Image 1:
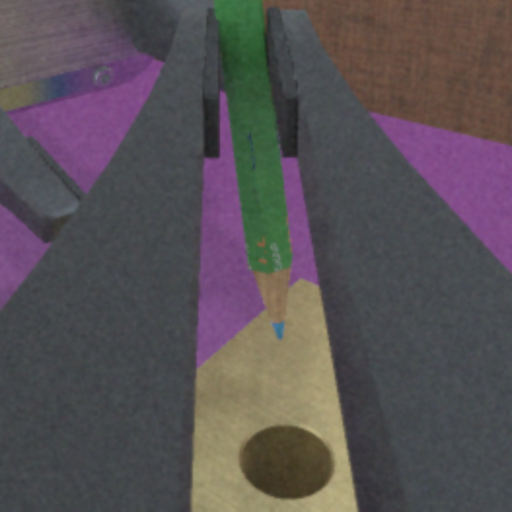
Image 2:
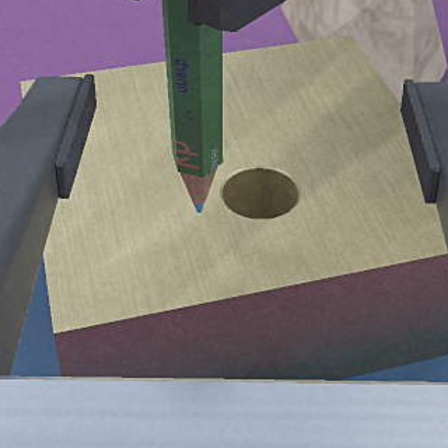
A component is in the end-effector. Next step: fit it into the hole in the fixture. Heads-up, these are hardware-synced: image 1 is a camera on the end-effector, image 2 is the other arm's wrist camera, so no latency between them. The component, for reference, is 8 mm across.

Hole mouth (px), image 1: (286, 458)

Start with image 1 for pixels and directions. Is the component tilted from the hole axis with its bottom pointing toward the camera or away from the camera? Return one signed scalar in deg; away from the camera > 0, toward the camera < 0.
-8

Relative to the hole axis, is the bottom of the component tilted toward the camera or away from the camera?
Toward
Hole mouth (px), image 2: (260, 191)
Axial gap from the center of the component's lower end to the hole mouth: 7.9 mm
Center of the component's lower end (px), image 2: (199, 211)
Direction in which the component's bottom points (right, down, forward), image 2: [-0.02, 0.67, 0.74]
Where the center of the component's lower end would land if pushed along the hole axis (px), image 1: (279, 376)

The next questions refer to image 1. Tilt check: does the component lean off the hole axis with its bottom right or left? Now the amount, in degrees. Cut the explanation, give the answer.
Right, 7°
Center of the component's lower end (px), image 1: (280, 338)
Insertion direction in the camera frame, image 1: [0.01, 0.94, 0.34]
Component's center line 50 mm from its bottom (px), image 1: (243, 46)
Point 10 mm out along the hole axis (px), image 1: (287, 405)

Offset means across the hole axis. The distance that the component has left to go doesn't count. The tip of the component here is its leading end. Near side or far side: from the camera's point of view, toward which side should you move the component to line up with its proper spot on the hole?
Near side

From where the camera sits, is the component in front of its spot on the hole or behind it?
behind
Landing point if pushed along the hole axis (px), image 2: (200, 245)

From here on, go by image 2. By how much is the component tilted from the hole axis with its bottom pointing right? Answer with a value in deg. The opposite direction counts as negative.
0

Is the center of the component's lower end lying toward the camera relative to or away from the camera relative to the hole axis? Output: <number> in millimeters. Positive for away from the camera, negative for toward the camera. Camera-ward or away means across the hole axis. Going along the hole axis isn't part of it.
-13.6

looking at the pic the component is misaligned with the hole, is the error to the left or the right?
to the left

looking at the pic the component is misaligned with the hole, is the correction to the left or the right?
to the right
